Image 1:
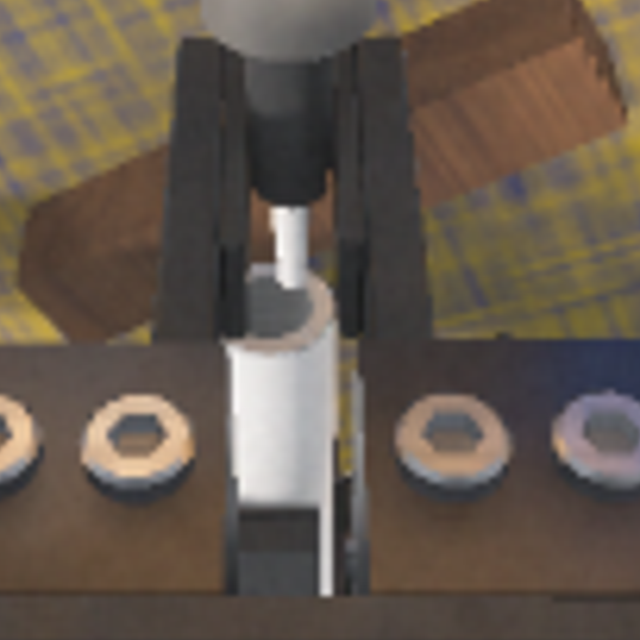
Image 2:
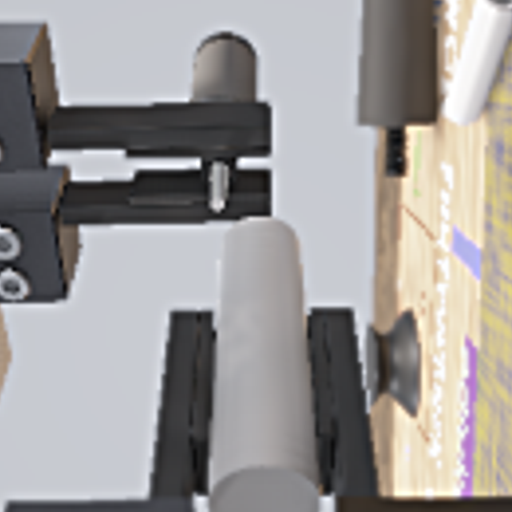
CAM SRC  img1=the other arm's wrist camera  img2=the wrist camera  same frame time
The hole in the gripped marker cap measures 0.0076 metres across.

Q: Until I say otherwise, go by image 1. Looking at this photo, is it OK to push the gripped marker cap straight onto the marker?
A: No. Shift the gripped marker cap 2 mm to the right and 6 mm nearer to the camera. Then push it straight on.
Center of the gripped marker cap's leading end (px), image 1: [269, 306]
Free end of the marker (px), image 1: [292, 279]
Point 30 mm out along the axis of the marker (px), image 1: [295, 514]
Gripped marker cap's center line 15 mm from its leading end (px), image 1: [272, 420]
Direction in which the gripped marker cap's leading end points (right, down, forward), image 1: [-0.03, -0.80, -0.60]
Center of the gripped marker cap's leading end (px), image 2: [260, 249]
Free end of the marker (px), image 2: [217, 204]
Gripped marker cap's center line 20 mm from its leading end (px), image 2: [261, 336]
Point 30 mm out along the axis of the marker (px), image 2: [210, 326]
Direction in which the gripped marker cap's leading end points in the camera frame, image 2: [0.01, -0.61, 0.79]
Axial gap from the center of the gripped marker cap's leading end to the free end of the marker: 9 mm
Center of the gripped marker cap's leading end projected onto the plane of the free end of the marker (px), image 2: [260, 215]
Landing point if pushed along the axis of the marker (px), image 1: [267, 225]
